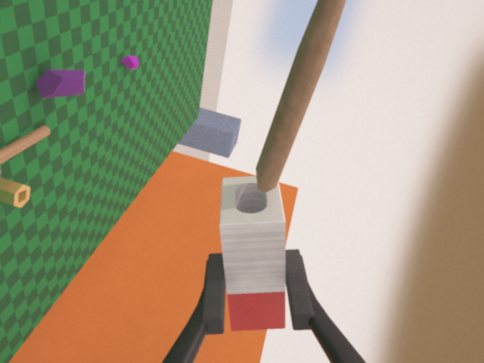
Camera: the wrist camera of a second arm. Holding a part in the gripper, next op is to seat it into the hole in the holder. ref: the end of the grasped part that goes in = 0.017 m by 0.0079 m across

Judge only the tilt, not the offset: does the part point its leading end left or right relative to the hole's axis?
left
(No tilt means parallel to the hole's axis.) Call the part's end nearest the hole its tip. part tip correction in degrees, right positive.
20
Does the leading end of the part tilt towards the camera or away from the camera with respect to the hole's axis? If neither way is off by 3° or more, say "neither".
neither
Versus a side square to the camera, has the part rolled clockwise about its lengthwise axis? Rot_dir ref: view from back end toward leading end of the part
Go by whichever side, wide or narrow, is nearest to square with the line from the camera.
no
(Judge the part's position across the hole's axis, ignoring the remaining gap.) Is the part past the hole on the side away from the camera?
Yes
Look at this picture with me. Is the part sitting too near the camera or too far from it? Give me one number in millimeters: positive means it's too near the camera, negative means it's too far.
-3.5 mm
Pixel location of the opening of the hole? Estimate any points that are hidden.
x=250, y=197
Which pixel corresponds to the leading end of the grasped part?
x=262, y=184
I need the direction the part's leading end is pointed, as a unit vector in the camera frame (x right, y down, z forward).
[-0.28, 0.82, 0.49]
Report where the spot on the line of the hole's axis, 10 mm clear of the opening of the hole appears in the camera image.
x=249, y=175
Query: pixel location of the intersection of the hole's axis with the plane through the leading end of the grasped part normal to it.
x=250, y=190
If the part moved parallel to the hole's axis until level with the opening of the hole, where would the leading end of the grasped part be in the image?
x=263, y=191
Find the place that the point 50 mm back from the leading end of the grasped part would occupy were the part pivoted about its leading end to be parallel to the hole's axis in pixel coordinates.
x=258, y=57
